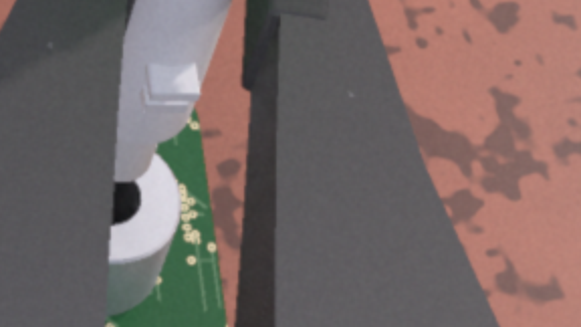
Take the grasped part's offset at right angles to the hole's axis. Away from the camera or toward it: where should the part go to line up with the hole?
Toward it
